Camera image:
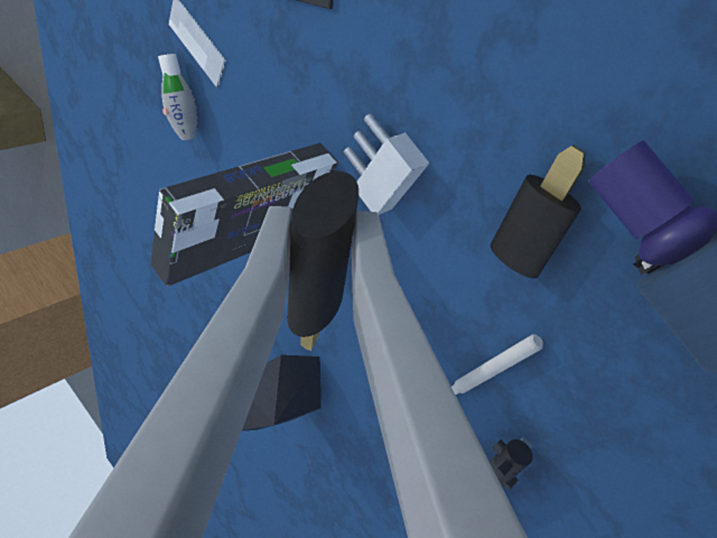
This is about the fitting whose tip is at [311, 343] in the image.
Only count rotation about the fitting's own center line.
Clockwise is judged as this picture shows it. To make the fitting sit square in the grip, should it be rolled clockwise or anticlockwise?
anticlockwise

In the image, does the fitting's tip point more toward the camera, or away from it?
away

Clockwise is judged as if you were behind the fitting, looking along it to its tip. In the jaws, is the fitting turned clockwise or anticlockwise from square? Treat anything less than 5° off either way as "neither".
clockwise
